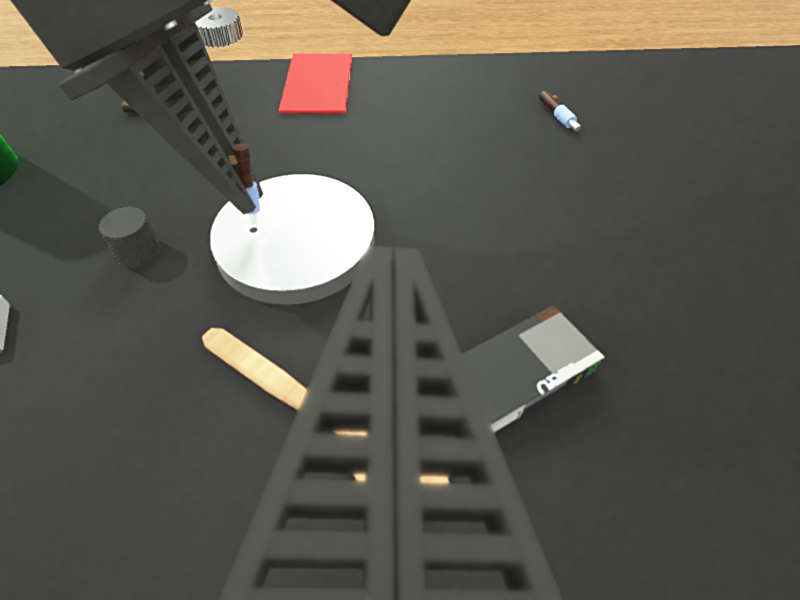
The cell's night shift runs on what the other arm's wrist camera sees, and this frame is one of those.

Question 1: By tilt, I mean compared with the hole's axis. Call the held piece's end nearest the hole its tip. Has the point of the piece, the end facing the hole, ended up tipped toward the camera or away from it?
Toward the camera

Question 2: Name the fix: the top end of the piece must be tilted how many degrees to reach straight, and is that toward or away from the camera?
10 degrees toward the camera
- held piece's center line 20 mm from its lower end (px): x=247, y=186

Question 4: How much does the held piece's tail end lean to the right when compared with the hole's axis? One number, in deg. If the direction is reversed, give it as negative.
5

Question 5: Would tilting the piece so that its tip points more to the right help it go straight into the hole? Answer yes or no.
yes
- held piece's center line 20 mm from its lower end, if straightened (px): x=245, y=191
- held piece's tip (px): x=254, y=222
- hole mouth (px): x=253, y=230
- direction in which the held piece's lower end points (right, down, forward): [-0.02, 0.76, 0.65]
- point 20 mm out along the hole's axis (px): x=244, y=199
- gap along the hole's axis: 5 mm
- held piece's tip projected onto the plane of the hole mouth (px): x=256, y=230
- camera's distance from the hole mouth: 27.6 cm
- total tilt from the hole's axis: 11°
